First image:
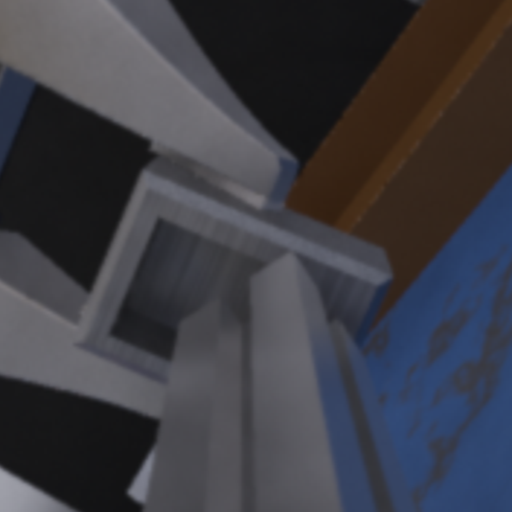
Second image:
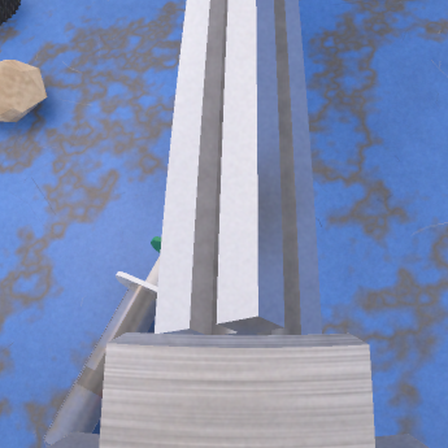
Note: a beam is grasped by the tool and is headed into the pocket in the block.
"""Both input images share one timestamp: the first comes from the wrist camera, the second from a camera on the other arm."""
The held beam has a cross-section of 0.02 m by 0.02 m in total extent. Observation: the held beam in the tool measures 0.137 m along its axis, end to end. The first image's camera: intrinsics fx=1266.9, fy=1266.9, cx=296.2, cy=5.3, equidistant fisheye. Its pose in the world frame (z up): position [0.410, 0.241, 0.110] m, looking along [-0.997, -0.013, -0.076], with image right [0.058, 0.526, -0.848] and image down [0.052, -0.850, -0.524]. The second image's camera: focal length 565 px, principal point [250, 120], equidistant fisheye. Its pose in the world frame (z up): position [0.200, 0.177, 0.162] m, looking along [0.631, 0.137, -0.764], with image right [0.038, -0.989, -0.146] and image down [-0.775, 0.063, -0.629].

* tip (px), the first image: [272, 340]
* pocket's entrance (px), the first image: [194, 303]
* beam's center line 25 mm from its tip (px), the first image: [276, 389]
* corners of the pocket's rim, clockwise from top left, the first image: [158, 216], [282, 269], [230, 387], [108, 335]
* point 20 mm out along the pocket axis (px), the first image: [182, 334]
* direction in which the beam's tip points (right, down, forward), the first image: [-0.04, 0.00, 1.00]
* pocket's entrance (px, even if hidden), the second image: [242, 355]
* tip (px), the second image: [240, 340]
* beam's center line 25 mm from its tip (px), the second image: [241, 208]
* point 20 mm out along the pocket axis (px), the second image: [243, 227]
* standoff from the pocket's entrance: 5 mm
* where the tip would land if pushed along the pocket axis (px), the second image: [240, 369]
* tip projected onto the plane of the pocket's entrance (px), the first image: [273, 332]

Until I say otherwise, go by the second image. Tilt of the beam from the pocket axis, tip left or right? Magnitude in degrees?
0°

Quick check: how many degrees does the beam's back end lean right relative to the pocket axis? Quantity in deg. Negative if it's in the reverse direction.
0

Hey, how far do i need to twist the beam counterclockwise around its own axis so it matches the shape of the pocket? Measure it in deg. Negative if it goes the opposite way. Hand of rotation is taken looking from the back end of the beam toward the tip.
34

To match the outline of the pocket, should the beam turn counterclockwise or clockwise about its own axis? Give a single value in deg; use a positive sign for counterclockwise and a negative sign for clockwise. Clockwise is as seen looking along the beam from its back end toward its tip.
34

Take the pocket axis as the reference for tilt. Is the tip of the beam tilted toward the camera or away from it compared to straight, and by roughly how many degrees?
Toward the camera, 3°

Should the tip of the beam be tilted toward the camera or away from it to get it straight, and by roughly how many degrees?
Away from the camera, 3°

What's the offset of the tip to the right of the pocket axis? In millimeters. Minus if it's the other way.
0

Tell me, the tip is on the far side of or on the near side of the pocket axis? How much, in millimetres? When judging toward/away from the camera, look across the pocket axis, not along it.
13 mm to the far side

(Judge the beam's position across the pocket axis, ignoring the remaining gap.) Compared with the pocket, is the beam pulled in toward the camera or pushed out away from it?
Pushed out

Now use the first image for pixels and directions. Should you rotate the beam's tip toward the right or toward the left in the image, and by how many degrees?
Toward the right, 3°
